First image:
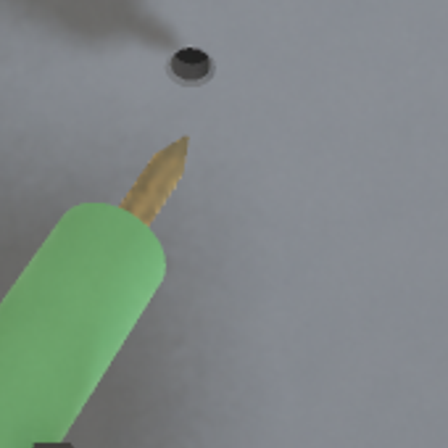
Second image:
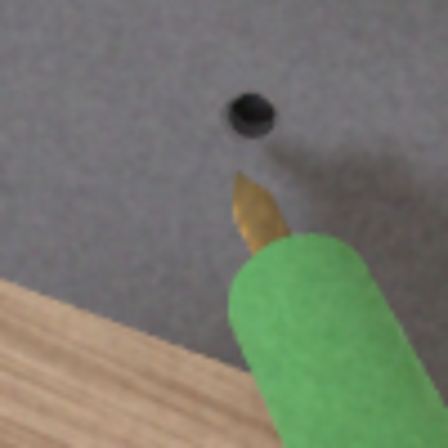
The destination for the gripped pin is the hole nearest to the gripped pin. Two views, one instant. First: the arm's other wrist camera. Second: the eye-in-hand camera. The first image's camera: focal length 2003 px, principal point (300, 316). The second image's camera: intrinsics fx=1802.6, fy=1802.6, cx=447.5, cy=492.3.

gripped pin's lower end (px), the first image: (186, 137)
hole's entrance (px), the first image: (190, 67)
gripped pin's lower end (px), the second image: (237, 175)
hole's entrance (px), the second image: (251, 118)
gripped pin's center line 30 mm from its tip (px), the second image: (356, 412)
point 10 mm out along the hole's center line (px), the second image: (238, 176)
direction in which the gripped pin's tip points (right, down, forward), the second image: [-0.32, -0.60, 0.73]
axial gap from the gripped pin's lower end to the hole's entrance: 10.0 mm
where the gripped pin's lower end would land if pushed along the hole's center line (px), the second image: (250, 116)
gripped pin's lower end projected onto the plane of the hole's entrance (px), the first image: (191, 68)

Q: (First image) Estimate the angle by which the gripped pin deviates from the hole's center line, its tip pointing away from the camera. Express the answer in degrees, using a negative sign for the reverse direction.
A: 2

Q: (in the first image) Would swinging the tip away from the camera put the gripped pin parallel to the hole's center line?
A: no

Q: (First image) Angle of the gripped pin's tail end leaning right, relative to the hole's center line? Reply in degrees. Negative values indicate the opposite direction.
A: -19

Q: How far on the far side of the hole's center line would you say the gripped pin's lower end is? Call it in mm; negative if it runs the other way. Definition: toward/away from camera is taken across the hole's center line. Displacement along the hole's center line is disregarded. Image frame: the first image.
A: 0.1
